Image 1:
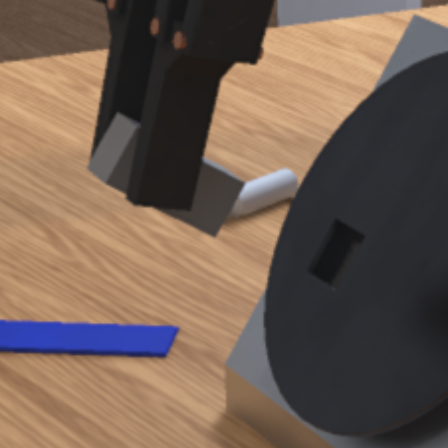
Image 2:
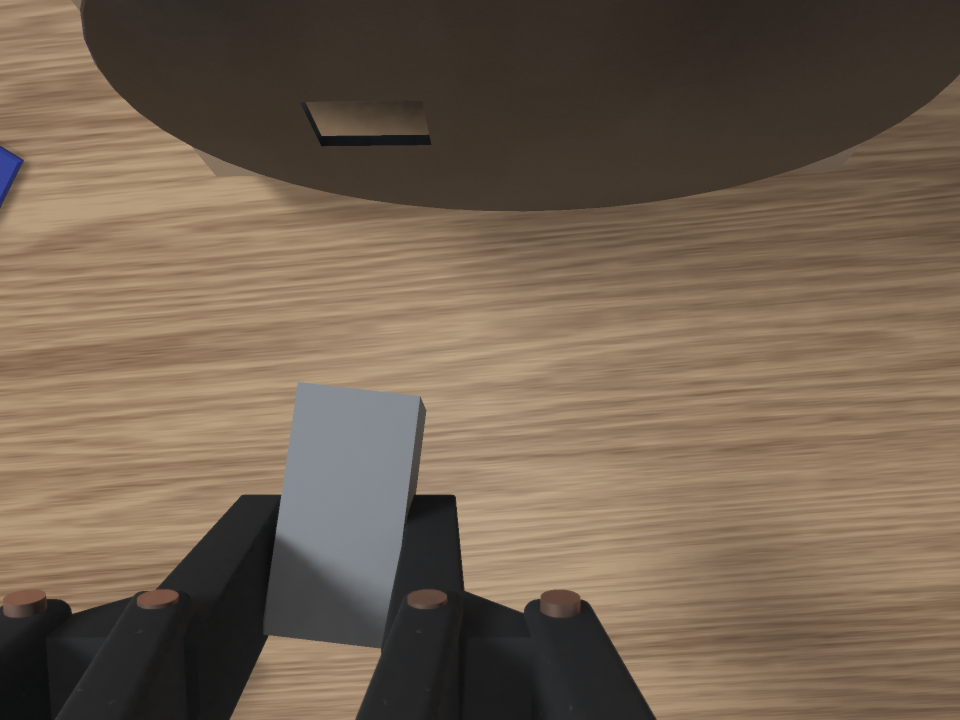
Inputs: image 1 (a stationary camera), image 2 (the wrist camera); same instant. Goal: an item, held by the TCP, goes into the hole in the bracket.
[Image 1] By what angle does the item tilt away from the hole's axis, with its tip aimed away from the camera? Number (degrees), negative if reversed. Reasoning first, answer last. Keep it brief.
Tip at (219, 202)
30 mm back along its center line: (132, 158)
If it were straight, that would be at (136, 161)
The difference has a component of 5.9 px further from the camera
At about 1.71 px/mm, that's 5.9 / 1.71 = 3.5 mm
Its rear end leans asin(3.5 / 30) = 7° that way, so its tip points nearer to the camera
Answer: -7
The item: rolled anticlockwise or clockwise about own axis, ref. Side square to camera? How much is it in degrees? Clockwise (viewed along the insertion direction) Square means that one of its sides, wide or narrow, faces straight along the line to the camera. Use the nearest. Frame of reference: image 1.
5° clockwise
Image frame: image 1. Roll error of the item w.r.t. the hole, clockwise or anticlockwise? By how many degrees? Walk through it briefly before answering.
Across its tip, its midline runs from (204, 229) to (235, 175)
Matched to the hole, that would run from (205, 230) to (234, 175)
So it's rolled about 2° clockwise
Answer: 2° clockwise
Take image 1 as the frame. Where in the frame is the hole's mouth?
(335, 253)
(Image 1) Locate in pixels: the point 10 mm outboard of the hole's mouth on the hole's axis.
(311, 241)
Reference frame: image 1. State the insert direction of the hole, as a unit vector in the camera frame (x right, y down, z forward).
[0.64, 0.34, 0.69]
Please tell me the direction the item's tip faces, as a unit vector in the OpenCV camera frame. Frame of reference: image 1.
[0.71, 0.38, 0.60]
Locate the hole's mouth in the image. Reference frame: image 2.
(368, 124)
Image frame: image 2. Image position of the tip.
(365, 396)
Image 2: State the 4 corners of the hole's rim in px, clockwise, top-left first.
(299, 101), (422, 100), (431, 145), (321, 146)
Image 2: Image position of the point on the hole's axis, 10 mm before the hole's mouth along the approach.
(367, 183)
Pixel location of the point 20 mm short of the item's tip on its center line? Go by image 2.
(348, 524)
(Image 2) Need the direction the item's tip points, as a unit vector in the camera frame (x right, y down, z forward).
[0.11, -0.98, 0.16]
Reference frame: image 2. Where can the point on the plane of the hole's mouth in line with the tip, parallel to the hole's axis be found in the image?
(370, 128)
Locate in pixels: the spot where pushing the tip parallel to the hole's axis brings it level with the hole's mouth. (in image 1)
(333, 258)
